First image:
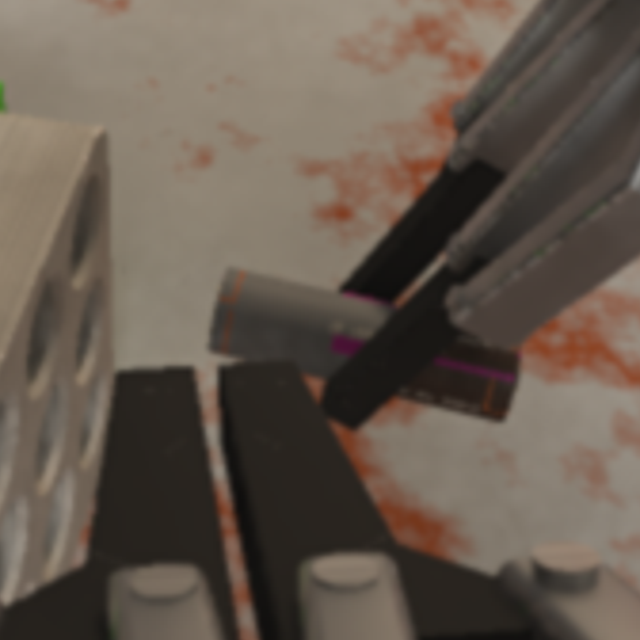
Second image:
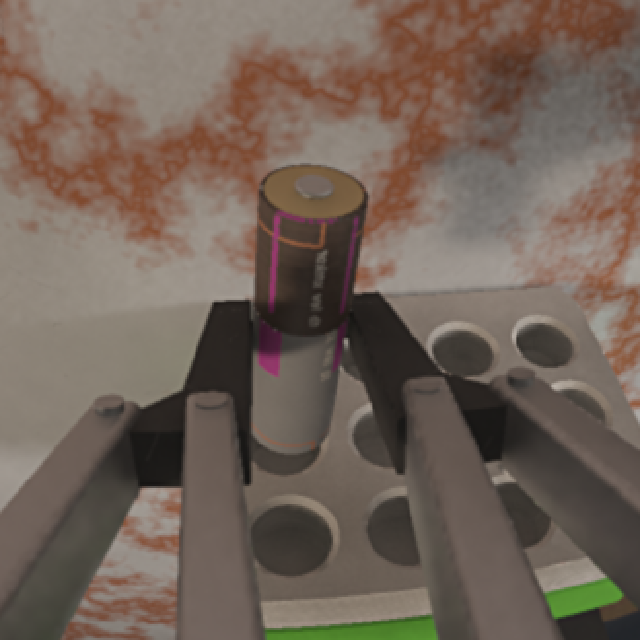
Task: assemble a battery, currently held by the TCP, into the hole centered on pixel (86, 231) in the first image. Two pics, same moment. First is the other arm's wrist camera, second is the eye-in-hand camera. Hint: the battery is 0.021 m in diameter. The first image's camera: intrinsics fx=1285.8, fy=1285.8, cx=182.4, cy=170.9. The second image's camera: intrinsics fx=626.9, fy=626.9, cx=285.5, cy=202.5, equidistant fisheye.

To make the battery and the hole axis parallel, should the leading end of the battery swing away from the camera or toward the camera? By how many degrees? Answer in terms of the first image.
0 degrees

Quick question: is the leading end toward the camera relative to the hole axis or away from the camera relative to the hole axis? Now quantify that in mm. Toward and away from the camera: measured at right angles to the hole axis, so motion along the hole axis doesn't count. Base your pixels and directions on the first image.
12.7 mm away

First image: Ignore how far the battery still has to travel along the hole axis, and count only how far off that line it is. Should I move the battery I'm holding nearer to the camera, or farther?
I should move it nearer.

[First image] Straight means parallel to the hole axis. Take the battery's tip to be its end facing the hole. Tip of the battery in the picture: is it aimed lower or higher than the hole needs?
higher

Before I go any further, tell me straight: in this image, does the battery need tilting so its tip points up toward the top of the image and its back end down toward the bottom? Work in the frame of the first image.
No
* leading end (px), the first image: [218, 309]
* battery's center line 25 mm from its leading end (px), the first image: [321, 333]
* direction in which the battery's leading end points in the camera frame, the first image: [-0.97, -0.21, 0.15]
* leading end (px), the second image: [289, 422]
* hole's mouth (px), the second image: [290, 536]
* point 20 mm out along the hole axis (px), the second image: [292, 505]
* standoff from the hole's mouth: 32.0 mm
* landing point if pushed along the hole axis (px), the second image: [287, 481]
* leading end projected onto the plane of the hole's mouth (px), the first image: [88, 288]
